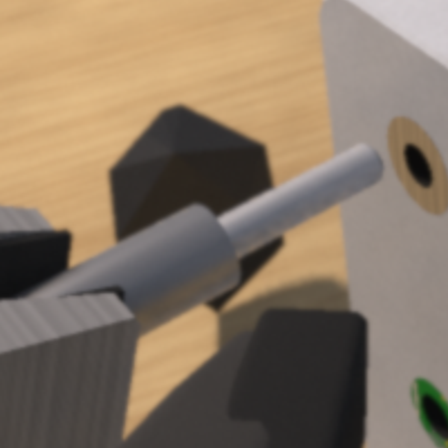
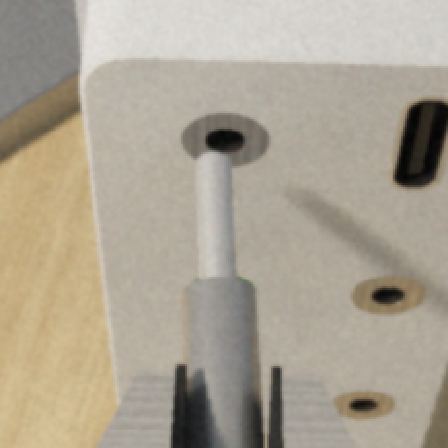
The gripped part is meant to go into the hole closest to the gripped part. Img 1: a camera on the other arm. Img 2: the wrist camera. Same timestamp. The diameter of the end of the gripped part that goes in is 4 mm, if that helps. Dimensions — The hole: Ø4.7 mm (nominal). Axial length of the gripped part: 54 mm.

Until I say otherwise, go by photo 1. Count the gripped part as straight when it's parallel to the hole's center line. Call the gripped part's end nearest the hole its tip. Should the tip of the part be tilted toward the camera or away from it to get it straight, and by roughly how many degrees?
Toward the camera, 3°

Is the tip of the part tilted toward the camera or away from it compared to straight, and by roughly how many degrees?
Away from the camera, 3°

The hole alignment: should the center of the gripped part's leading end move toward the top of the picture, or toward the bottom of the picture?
Down

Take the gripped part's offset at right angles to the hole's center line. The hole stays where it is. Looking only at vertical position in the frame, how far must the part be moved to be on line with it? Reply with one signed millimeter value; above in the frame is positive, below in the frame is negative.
-2 mm

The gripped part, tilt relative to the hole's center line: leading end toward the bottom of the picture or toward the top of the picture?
Up

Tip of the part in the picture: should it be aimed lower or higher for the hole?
lower
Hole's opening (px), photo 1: (418, 165)
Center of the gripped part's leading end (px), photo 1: (374, 160)
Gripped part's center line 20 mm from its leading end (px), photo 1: (194, 255)
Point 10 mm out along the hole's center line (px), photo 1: (331, 208)
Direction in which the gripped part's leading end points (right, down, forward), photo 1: [0.75, -0.39, 0.53]
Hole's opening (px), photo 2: (225, 140)
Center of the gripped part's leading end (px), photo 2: (213, 159)
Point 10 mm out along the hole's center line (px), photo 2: (223, 212)
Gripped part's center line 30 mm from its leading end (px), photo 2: (222, 397)
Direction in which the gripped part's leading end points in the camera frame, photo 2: [-0.04, -0.86, 0.52]
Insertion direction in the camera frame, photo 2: [0.02, -0.86, 0.51]
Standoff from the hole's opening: 0.4 cm
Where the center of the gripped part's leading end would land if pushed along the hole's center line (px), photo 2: (213, 130)
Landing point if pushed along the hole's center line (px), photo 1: (409, 143)

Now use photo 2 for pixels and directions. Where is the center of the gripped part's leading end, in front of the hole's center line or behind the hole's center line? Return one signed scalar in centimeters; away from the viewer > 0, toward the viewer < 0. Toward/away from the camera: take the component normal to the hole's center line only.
-0.2

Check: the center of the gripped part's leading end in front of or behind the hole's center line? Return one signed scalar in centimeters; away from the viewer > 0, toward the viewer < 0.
-0.2
